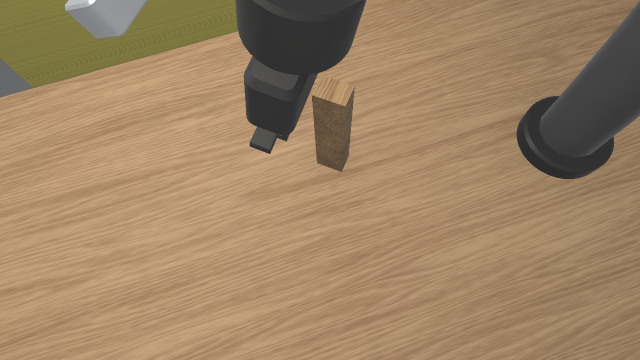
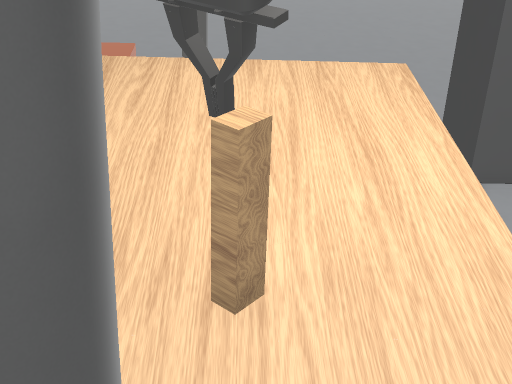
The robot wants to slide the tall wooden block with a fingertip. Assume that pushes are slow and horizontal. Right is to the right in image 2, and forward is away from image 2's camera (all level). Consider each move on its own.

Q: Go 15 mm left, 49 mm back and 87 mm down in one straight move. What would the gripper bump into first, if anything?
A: The tall wooden block

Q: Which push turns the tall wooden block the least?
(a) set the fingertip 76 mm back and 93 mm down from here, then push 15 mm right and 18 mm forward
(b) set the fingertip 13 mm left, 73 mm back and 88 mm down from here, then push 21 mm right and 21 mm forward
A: (b)

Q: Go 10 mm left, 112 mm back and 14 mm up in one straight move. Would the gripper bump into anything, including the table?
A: Yes.

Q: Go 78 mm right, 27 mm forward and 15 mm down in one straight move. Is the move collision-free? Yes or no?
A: Yes

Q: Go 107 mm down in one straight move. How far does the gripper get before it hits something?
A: About 48 mm
